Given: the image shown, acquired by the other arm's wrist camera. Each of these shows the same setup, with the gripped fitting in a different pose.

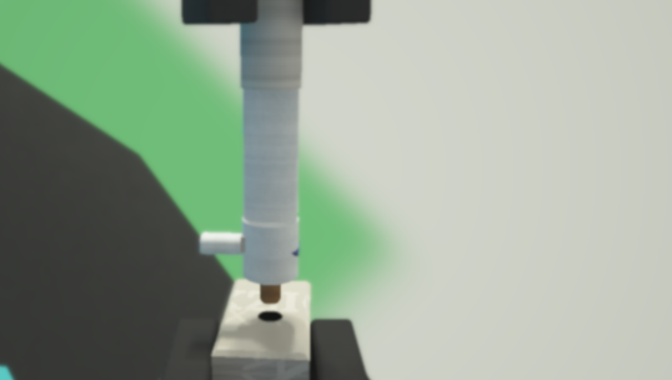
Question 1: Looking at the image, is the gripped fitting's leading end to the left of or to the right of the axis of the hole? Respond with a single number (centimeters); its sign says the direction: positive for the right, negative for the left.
0.00
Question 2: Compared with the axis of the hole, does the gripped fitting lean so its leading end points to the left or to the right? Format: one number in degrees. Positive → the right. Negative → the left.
0.0
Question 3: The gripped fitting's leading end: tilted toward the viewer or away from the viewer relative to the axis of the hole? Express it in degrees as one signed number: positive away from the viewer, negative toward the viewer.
0.0
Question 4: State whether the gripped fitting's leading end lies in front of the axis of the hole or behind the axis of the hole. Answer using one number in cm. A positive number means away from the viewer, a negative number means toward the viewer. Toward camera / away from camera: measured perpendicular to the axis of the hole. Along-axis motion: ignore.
0.00
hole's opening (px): (270, 316)
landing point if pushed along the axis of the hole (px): (270, 316)
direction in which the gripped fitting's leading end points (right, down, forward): [0.00, 0.98, 0.22]

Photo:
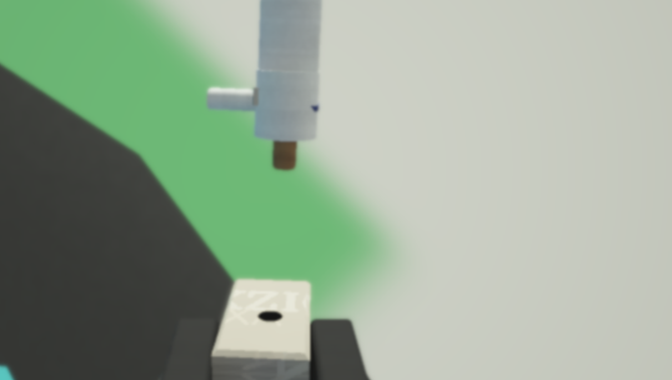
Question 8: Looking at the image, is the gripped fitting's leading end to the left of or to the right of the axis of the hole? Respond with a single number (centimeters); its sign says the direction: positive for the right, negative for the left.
0.22
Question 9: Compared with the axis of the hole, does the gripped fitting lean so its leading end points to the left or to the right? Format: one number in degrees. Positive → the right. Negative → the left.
-1.9
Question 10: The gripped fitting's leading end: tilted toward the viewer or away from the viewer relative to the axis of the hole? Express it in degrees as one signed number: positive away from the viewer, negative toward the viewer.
-1.1
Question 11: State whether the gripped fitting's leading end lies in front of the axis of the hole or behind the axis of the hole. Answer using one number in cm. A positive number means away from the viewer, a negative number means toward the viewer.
-0.71
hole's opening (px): (270, 316)
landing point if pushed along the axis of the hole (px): (282, 334)
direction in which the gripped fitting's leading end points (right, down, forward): [-0.03, 0.98, 0.20]

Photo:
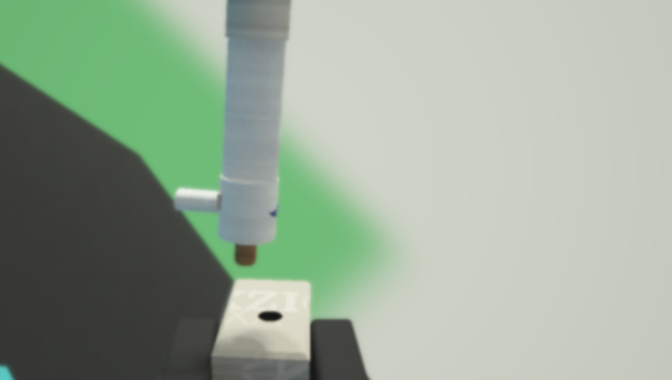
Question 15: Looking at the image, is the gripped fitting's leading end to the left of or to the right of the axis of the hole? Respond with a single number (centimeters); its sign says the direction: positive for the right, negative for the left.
-0.46
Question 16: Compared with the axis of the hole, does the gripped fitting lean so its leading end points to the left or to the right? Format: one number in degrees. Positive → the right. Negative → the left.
-3.2
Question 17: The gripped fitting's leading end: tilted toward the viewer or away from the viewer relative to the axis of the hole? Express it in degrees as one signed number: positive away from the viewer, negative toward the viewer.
0.4
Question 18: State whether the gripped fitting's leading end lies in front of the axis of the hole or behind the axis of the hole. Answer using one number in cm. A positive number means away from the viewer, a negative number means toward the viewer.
-0.19
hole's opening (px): (270, 316)
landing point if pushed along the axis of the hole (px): (245, 321)
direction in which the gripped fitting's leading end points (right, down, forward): [-0.06, 0.97, 0.22]

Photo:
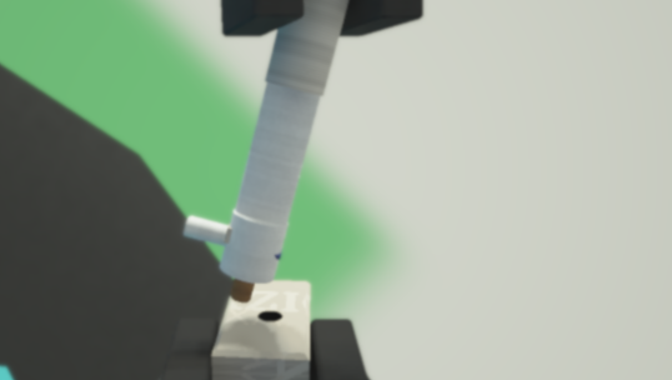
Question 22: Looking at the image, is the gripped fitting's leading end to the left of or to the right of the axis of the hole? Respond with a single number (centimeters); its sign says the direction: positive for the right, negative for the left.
-0.55
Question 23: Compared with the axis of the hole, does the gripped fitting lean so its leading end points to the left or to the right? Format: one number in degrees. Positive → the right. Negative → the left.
-14.1
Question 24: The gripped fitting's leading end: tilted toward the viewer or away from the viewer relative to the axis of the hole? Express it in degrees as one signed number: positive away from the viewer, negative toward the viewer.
-3.3
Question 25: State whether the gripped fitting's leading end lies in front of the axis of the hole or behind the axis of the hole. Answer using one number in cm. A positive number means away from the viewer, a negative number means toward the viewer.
-0.12
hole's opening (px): (270, 316)
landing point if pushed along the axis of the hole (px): (240, 319)
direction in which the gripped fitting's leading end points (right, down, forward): [-0.24, 0.96, 0.15]

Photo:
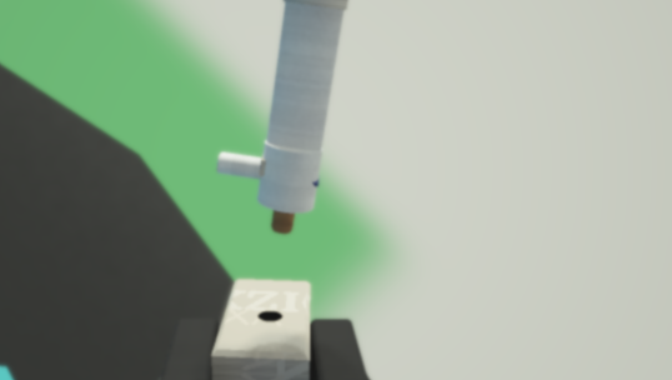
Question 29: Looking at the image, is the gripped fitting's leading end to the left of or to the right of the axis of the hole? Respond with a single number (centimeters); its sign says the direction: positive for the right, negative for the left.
0.19
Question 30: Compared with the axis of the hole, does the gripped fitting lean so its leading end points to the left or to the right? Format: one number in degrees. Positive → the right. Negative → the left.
-7.5
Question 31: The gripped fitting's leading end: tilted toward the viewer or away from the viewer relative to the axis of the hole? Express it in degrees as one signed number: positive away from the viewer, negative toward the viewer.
2.8
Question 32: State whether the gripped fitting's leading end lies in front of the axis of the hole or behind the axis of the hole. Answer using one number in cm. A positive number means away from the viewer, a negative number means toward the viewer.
-0.03
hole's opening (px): (270, 316)
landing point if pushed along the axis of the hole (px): (280, 316)
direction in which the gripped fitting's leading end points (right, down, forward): [-0.13, 0.96, 0.27]
